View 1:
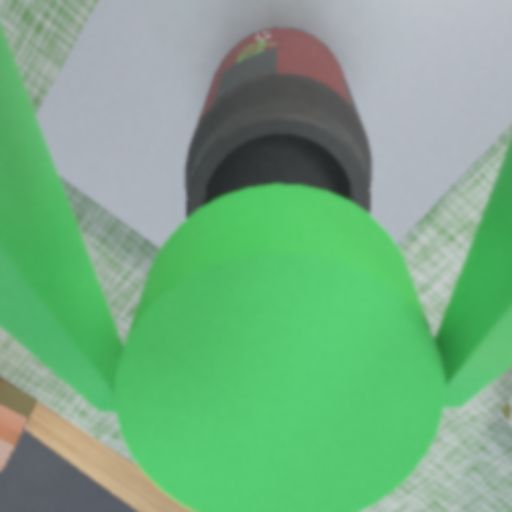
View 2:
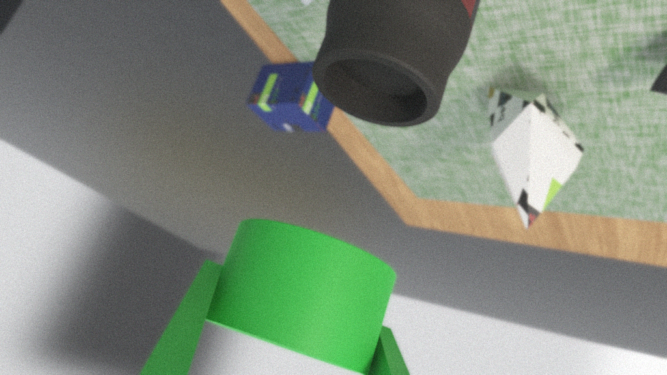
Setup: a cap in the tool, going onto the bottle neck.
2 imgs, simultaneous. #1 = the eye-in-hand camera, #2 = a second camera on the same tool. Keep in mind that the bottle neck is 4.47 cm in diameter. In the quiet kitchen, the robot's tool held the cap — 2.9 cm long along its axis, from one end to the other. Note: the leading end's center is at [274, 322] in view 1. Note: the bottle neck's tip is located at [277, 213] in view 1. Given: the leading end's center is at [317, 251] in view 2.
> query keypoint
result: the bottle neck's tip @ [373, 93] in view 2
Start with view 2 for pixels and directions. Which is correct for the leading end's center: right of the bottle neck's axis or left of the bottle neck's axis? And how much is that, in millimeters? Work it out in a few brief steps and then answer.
Leading end at [317, 251], bottle neck at [373, 93]
Gap along the axis ≈ 57.1 mm
Pushed straight on, it lands at [372, 93]
Its miss has a component of 1.4 px left
Scale that way ≈ 2.98 px/mm
Offset = 1.4 / 2.98 = 0.5 mm
=> 0.5 mm left

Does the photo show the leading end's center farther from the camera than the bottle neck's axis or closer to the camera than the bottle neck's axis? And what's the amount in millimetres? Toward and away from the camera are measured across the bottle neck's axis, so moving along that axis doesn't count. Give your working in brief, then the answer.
View 2: leading end at [317, 251], bottle neck at [373, 93]
View 1: leading end at [274, 322], bottle neck at [277, 213]
Let g be the gap along the axis, d the offset away from view 2's camera, and s the offset to the right in view 2
s ≈ -0.5 mm
In view 2 it looks 49.7 mm out along the axis: 0.87 g + 0.5 d = 49.7
In view 1 it looks 18.7 mm out along the axis: 0.32 g + 0.93 d - 0.19 s = 18.7
Solving: g = 56.9 mm, d = 0.4 mm
=> 0.4 mm farther

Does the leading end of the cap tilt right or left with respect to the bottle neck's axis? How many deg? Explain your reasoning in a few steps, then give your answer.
Leading end at [317, 251]
20 mm back along its center line: [294, 316]
If it were straight, that would be at [294, 316]
The difference has a component of 0.3 px right
At about 3.46 px/mm, that's 0.3 / 3.46 = 0.1 mm
Its tail end leans asin(0.1 / 20) = 0° that way
=> 0°
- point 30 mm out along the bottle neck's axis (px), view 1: [277, 262]
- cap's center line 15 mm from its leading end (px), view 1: [275, 363]
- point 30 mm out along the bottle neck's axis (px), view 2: [346, 172]
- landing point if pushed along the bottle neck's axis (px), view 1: [275, 215]

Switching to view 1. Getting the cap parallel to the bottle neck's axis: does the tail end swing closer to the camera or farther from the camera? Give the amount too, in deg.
0°

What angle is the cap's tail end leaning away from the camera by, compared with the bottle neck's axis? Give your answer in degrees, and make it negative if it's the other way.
0
